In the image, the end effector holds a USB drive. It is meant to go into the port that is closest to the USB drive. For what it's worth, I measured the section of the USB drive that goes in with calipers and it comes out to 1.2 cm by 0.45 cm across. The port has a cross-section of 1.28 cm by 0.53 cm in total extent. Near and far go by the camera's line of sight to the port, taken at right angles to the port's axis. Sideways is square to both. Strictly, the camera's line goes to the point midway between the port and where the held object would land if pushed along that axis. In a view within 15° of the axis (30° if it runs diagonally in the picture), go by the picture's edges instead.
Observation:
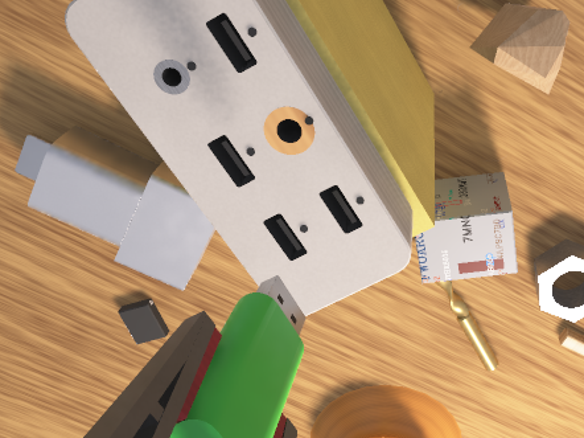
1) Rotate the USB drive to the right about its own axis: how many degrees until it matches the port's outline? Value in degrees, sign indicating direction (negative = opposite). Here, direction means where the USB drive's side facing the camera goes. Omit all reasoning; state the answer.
-1
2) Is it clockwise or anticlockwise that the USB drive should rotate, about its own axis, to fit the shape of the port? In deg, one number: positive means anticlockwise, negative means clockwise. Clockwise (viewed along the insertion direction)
1
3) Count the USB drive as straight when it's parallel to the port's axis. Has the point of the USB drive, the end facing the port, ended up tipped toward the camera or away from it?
Away from it
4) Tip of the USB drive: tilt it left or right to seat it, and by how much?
Left by 4°
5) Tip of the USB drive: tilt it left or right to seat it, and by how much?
Left by 4°
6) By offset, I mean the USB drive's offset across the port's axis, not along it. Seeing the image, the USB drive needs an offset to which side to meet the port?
The left
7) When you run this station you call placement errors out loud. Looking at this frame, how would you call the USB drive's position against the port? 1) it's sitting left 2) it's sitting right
2
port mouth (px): (285, 237)
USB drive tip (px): (284, 300)
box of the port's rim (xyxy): [262, 212, 308, 261]
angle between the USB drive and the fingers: 4°
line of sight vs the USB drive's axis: 31°
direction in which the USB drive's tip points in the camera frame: [0.01, -0.38, 0.92]
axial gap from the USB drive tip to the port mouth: 26.5 mm
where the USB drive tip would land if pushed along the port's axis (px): (302, 243)
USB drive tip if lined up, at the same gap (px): (264, 293)
